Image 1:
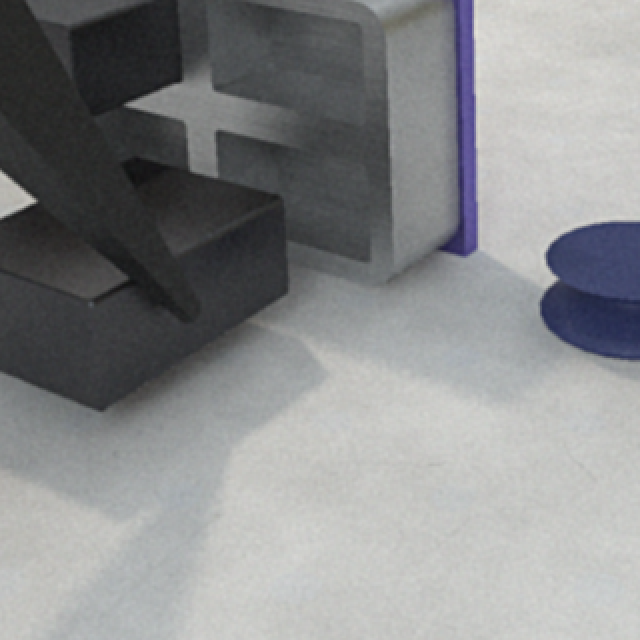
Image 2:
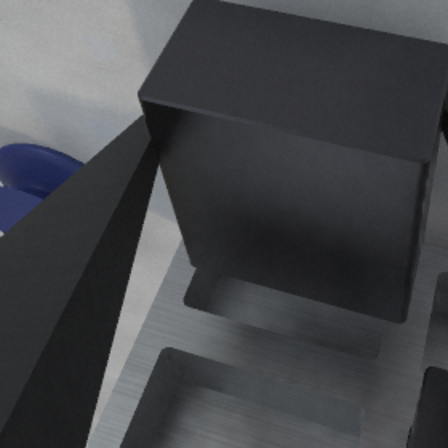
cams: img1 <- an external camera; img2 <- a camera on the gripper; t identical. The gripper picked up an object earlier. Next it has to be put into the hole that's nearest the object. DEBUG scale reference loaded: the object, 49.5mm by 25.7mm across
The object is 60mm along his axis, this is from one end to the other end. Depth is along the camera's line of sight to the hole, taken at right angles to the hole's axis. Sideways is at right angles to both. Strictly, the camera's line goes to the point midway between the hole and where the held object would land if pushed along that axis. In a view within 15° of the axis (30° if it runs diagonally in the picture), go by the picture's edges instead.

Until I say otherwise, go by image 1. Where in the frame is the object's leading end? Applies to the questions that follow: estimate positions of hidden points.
[209, 223]

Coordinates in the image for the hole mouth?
[291, 194]

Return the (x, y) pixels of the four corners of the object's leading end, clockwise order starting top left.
[134, 156], [283, 197], [289, 293], [141, 246]

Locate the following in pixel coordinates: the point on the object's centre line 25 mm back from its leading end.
[135, 263]

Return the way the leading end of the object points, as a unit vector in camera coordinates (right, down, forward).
[0.55, -0.23, 0.80]

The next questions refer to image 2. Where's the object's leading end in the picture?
[310, 242]

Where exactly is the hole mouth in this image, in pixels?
[292, 281]

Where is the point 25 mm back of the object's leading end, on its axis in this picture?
[306, 182]

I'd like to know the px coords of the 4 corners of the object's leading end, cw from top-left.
[230, 173], [425, 221], [403, 323], [190, 264]

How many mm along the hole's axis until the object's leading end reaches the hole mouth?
24 mm

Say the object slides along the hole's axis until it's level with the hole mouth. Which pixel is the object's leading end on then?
[312, 289]

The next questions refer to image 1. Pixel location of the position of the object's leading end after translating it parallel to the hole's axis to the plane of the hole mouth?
[274, 188]

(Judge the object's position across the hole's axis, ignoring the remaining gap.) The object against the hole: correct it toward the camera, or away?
toward the camera

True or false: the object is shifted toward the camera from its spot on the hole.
False

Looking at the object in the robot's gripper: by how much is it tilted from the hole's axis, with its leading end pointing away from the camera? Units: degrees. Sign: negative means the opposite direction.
0

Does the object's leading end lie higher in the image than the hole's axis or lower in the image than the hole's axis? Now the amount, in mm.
3 mm higher

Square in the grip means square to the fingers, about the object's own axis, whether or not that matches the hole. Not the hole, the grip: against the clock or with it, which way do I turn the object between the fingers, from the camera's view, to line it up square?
against

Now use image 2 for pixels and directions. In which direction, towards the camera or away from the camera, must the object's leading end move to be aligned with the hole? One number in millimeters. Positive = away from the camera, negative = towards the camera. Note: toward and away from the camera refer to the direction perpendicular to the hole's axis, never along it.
+2
